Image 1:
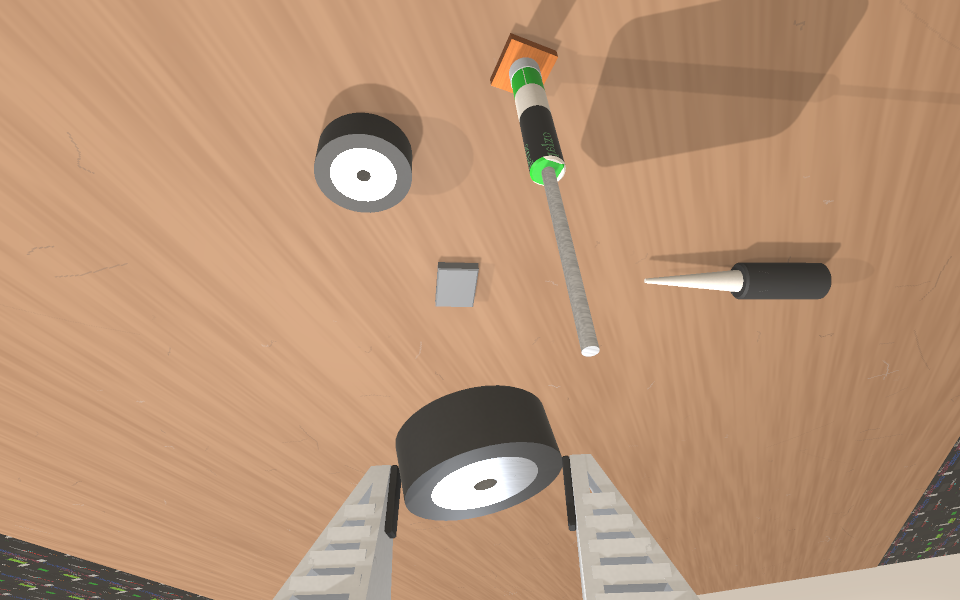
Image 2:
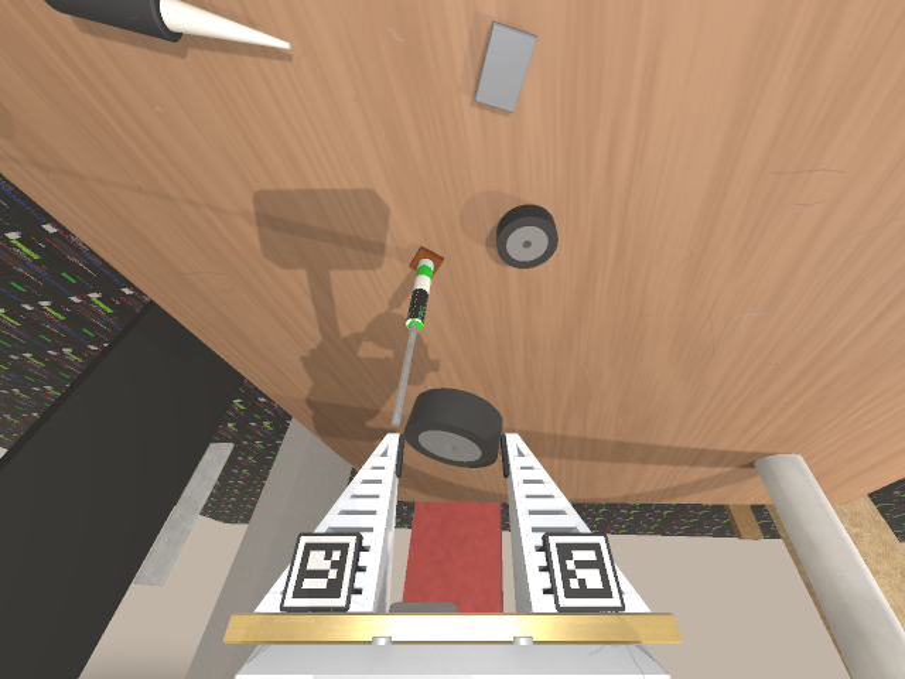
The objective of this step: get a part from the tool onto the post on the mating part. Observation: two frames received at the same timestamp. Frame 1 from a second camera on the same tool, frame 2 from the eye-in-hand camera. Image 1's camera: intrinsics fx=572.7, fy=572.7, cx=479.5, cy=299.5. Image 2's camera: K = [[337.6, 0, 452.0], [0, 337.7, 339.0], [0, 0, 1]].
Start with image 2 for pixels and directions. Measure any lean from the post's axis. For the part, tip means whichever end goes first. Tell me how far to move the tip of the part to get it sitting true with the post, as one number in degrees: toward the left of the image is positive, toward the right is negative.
10.0°
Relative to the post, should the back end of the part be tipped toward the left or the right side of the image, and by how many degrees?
Toward the right side, 10.0 degrees
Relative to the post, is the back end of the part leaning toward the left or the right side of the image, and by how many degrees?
Toward the left side, 10.0 degrees
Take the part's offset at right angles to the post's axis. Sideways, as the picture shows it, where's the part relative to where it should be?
Too far right
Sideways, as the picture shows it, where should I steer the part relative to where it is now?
Further left
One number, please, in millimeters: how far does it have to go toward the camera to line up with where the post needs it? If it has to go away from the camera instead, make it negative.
-24 mm
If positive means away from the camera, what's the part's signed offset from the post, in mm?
-24 mm
